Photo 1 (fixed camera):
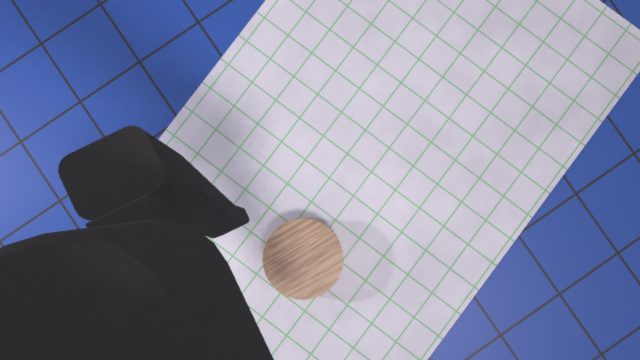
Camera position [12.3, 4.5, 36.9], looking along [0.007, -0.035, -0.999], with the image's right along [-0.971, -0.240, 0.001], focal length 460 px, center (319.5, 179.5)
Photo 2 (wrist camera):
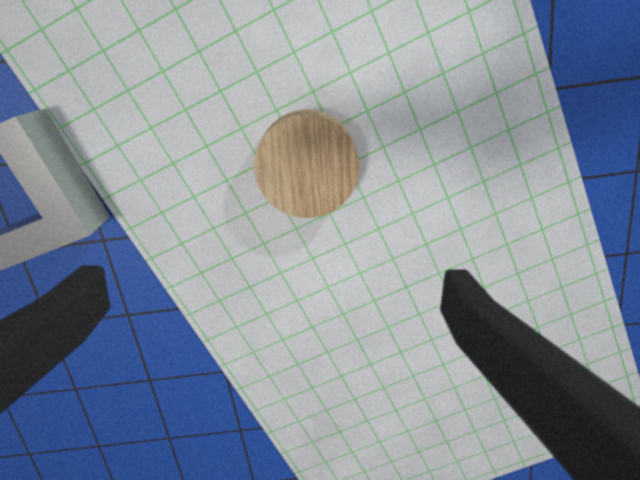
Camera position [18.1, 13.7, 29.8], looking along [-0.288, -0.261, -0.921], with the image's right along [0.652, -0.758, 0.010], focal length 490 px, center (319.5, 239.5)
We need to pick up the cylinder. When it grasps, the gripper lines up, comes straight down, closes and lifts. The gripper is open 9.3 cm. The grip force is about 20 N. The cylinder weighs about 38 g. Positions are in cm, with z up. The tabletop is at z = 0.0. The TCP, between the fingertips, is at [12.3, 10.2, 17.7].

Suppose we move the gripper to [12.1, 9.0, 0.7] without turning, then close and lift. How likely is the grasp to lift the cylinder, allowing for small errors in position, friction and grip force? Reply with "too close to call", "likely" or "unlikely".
likely
